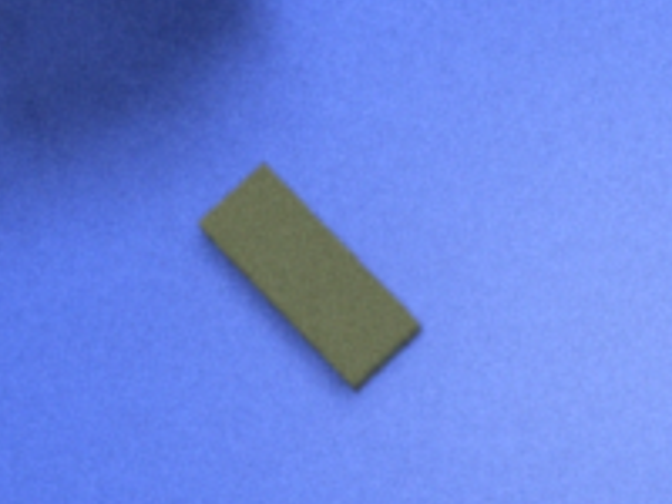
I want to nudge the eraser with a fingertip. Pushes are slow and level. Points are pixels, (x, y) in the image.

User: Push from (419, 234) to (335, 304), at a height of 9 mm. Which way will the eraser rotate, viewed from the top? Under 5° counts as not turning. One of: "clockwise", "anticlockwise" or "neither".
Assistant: clockwise
